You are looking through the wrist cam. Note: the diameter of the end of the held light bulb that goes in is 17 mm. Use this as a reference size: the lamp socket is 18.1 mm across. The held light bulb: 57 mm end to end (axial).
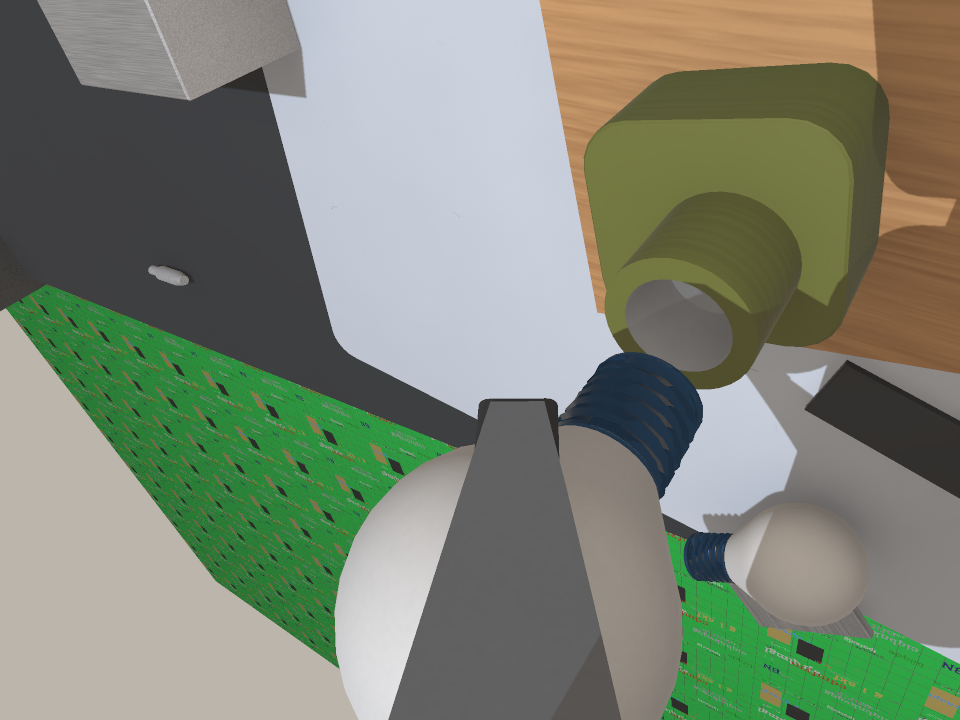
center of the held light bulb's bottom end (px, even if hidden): (648, 396)
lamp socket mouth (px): (676, 327)
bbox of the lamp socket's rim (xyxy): [625, 279, 732, 371]
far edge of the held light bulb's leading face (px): (628, 424)
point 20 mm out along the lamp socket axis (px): (620, 406)
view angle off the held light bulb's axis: 47 degrees
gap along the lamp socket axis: 16.9 mm
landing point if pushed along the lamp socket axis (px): (694, 329)

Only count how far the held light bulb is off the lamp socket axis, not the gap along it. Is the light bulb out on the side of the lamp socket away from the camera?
No

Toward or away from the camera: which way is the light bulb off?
Toward the camera

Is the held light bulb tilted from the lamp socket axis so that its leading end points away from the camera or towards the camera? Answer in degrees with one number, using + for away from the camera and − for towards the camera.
3

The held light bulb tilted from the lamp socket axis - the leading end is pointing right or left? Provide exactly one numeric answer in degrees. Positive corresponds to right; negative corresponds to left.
-1

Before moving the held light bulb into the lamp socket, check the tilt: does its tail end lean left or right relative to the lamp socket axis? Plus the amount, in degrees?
right, 1 degree
